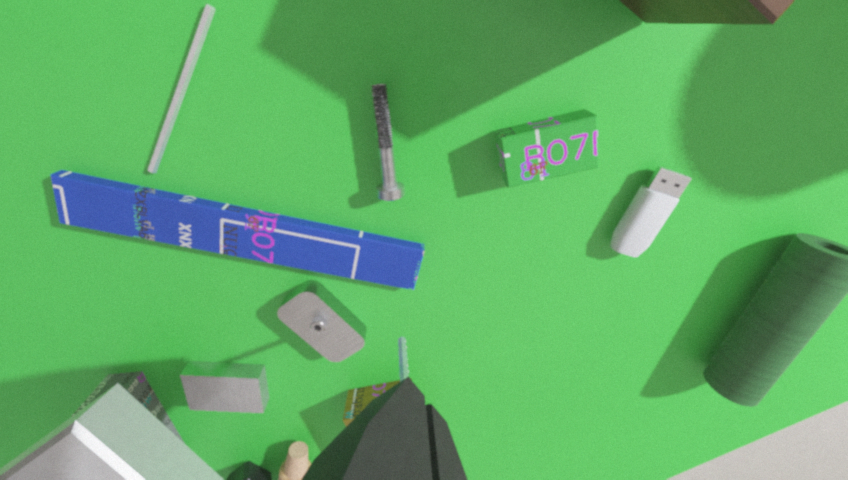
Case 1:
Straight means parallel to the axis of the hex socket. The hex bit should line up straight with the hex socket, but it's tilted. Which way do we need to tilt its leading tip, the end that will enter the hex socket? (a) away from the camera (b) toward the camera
b
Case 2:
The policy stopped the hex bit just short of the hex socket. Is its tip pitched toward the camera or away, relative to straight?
Its tip is pitched away from the camera.
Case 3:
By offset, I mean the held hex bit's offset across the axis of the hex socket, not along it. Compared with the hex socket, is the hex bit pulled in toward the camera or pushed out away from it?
Pulled in
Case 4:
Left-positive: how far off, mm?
-35 mm
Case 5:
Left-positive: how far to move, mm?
35 mm
